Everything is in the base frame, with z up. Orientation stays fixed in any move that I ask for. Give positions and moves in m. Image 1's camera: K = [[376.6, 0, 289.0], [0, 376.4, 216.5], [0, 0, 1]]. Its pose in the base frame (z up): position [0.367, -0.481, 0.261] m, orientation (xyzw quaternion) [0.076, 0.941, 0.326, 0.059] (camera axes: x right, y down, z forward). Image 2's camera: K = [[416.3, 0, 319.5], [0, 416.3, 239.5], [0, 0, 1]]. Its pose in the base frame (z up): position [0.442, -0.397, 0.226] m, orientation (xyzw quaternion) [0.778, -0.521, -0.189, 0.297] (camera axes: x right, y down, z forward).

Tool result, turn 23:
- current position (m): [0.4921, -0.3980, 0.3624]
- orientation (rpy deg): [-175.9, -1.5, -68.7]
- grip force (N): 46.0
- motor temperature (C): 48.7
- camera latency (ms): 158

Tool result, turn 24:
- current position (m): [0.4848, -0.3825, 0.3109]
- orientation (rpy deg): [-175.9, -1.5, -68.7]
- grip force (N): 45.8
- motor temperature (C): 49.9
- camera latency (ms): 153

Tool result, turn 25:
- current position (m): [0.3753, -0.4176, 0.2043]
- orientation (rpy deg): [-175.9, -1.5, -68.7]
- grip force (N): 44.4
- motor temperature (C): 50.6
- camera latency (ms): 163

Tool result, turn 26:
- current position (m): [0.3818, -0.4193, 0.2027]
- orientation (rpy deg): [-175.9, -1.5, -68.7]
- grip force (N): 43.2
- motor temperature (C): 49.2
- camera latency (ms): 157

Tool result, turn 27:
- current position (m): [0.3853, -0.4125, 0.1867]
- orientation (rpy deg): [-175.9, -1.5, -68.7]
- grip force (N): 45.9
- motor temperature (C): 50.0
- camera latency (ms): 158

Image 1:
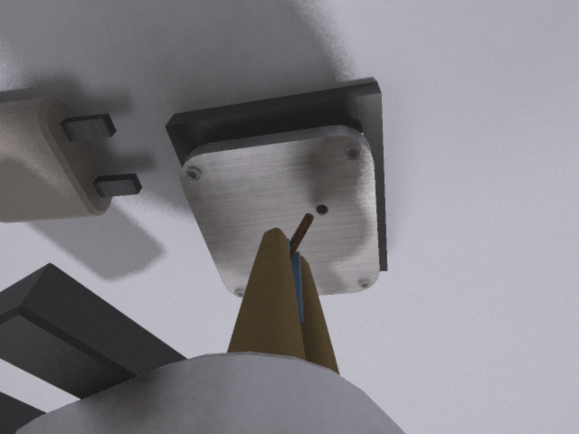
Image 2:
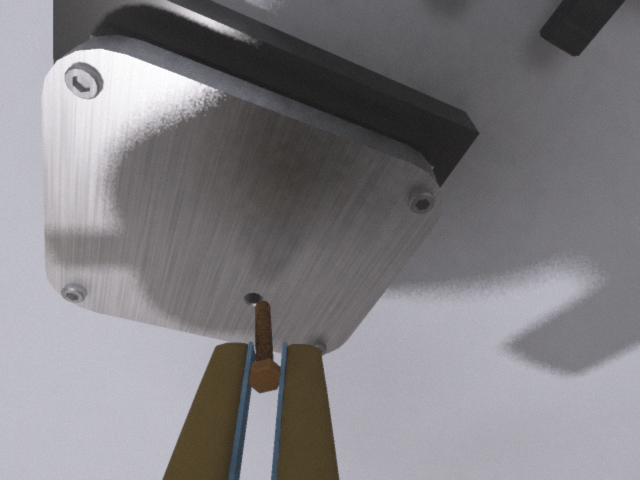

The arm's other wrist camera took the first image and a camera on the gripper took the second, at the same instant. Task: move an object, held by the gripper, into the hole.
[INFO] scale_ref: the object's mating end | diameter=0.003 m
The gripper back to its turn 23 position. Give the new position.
[0.4921, -0.3980, 0.3624]
